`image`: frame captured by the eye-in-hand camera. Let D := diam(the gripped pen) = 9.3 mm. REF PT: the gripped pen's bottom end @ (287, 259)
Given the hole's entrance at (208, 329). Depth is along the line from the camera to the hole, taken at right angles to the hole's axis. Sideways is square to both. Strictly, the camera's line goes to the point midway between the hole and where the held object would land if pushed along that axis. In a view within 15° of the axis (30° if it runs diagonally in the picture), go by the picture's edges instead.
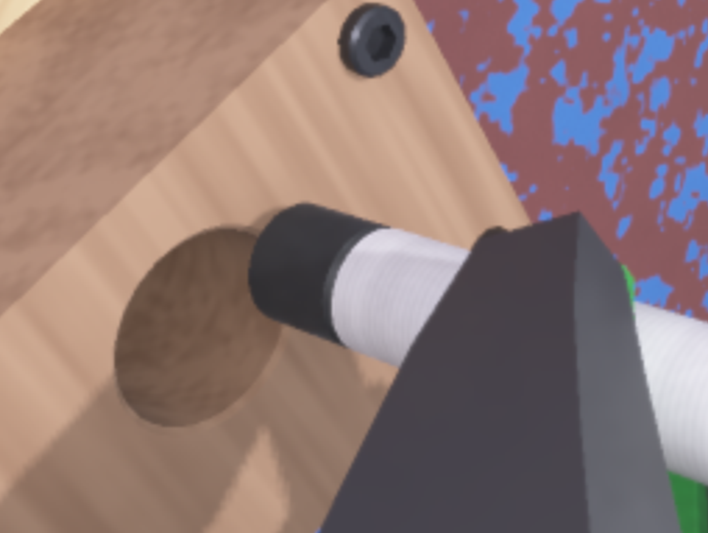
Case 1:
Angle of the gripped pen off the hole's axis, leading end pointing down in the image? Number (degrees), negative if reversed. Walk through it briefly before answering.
Leading end at (287, 259)
30 mm back along its center line: (578, 358)
If it were straight, that would be at (563, 397)
The difference has a component of 40.8 px up in the image
At about 15.47 px/mm, that's 40.8 / 15.47 = 2.6 mm
Its rear end leans asin(2.6 / 30) = 5° that way, so its leading end points down in the image
Answer: 5
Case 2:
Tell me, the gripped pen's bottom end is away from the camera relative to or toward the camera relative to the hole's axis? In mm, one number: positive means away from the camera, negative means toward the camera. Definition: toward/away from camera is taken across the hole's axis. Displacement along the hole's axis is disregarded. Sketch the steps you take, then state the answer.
Leading end at (287, 259), hole at (208, 329)
Gap along the axis ≈ 2.1 mm
Pushed straight in, it lands at (271, 251)
Its miss has a component of 15.5 px away from the camera
Scale that way ≈ 9.42 px/mm
Offset = 15.5 / 9.42 = 1.6 mm
Answer: 1.6
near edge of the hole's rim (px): (138, 294)
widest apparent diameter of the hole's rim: 215 px
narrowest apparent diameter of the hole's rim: 150 px
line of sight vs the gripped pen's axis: 43°
